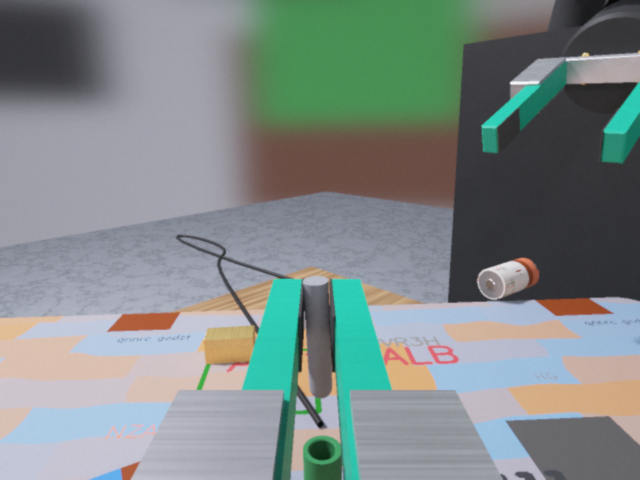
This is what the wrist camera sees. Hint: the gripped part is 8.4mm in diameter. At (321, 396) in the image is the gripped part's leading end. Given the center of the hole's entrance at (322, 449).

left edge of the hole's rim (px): (308, 449)
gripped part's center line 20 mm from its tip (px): (318, 346)
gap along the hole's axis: 21.6 mm
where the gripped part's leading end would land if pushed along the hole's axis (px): (322, 446)
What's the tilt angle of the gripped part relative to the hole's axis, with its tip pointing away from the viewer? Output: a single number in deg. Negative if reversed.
1
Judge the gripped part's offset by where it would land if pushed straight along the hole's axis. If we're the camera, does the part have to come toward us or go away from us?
toward us
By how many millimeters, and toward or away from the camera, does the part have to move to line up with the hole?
1.4 mm toward the camera.
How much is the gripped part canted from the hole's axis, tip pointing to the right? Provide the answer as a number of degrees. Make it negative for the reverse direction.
2
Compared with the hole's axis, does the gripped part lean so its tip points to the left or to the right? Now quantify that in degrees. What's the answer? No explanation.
2° right
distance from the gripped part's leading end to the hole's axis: 1.4 mm
